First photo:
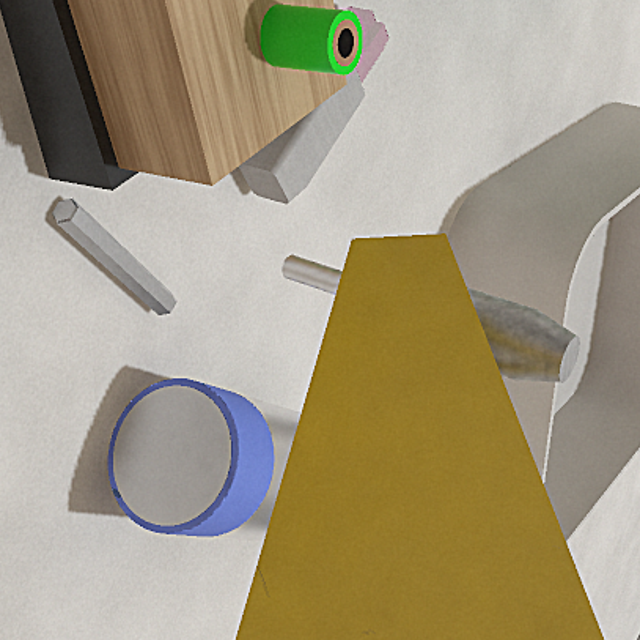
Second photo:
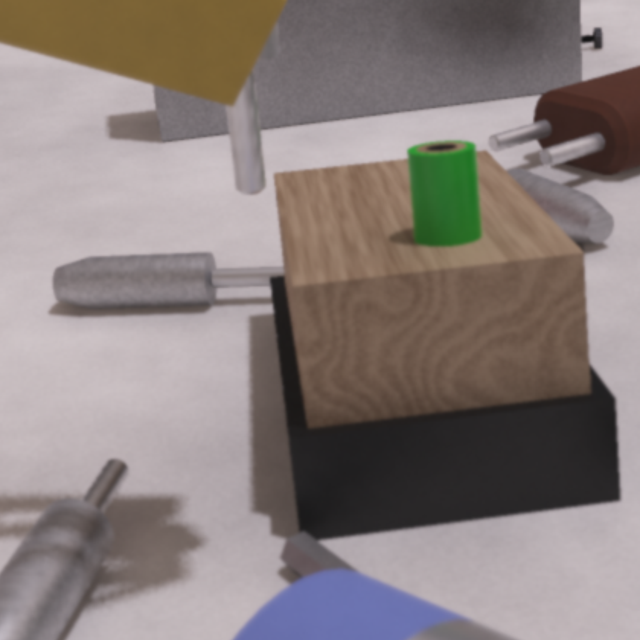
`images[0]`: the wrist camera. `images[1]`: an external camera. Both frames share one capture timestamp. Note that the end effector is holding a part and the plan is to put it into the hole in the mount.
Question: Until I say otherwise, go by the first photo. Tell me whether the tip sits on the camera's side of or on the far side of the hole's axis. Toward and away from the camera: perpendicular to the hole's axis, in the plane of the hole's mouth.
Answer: Camera's side

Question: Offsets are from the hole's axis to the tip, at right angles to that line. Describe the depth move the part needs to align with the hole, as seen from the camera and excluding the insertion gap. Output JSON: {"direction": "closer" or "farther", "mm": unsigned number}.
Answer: {"direction": "farther", "mm": 10.9}

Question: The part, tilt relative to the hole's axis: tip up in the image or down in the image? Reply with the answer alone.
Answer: Up

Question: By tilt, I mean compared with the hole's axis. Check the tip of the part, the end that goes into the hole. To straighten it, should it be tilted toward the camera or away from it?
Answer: Away from it

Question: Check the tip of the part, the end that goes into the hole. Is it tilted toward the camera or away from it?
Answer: Toward the camera
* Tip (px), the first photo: (286, 265)
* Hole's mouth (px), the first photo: (345, 43)
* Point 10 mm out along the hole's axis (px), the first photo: (396, 48)
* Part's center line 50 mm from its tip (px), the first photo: (566, 358)
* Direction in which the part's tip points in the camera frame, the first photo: [-0.86, -0.32, 0.40]
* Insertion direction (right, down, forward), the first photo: [-0.85, -0.24, 0.48]
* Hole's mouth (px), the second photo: (441, 147)
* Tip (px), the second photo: (251, 191)
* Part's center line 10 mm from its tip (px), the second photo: (243, 117)
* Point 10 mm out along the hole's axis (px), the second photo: (436, 81)
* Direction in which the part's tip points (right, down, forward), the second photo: [0.07, 0.93, 0.37]
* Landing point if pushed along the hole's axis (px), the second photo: (253, 208)
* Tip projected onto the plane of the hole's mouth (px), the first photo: (275, 263)
